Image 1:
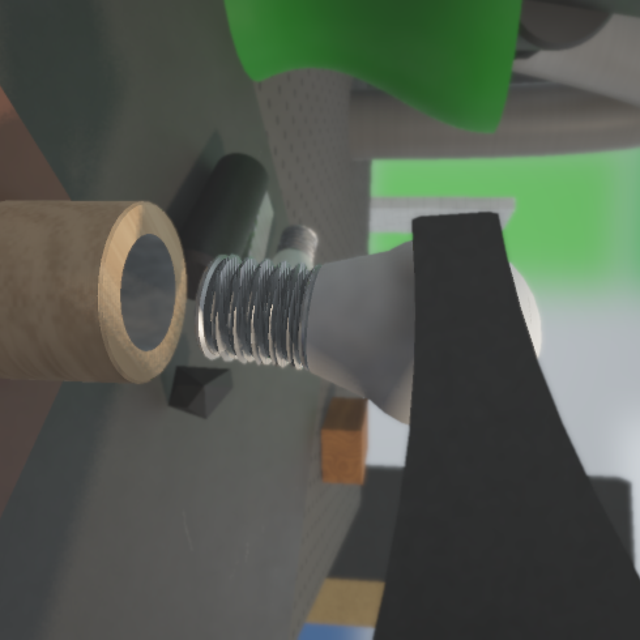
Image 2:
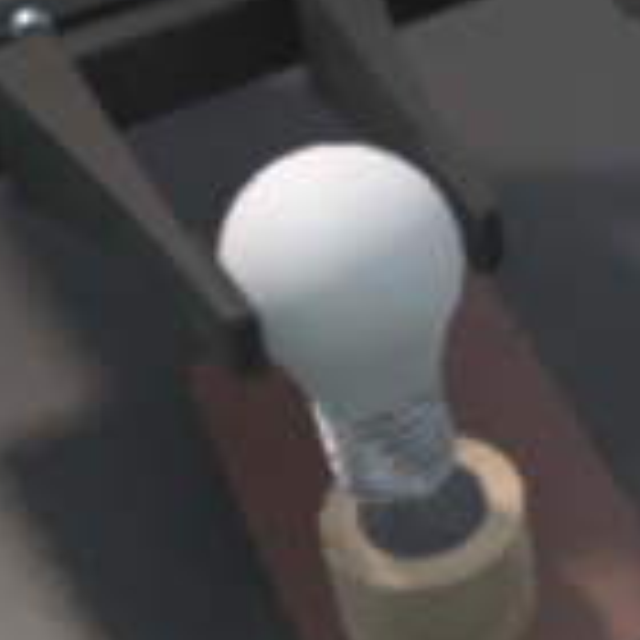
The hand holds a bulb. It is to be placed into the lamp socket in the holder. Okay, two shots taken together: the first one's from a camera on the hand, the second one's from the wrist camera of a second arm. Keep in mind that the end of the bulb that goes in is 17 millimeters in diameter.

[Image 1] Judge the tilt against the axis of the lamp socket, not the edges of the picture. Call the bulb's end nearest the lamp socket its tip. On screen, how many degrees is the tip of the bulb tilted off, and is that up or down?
5°, up

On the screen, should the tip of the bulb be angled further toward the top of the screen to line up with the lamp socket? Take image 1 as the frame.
No

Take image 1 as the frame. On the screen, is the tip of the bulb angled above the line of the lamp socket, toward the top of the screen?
Yes

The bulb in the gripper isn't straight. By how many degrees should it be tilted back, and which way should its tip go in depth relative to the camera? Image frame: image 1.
2°, tip toward the camera

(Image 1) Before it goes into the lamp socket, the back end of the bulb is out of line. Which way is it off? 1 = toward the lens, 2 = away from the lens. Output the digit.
1

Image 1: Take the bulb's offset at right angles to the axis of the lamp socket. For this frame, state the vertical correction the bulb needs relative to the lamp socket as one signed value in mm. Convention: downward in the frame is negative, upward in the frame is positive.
+2 mm

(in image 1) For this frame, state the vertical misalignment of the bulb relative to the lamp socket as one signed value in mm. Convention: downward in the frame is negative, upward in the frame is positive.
-2 mm

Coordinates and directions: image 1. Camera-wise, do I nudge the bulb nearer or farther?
nearer

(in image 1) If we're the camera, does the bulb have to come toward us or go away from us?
toward us

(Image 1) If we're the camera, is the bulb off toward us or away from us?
away from us
